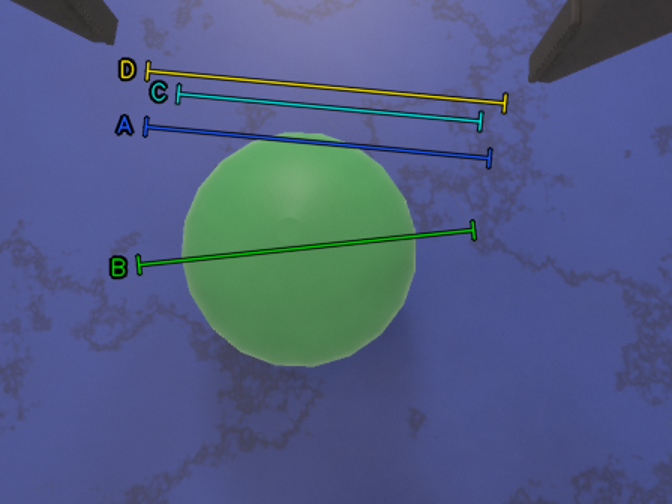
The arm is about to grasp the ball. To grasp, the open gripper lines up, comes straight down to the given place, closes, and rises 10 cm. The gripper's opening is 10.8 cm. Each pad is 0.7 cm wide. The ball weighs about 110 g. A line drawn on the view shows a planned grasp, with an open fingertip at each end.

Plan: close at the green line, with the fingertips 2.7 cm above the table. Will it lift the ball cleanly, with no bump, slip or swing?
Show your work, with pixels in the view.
Open fingertips: (138, 264) and (473, 230)
Way in: clear.
The fingers overlap it by 4.3 cm from their tips.
Width at the pads: 7.0 cm
Once gripped, the pads press on it head-on.
Weight: about 110 g
Center of mass: (301, 248), 0.1 cm horizontally from the middle of where it's gripped
The pads can hold that.
Answer: Yes
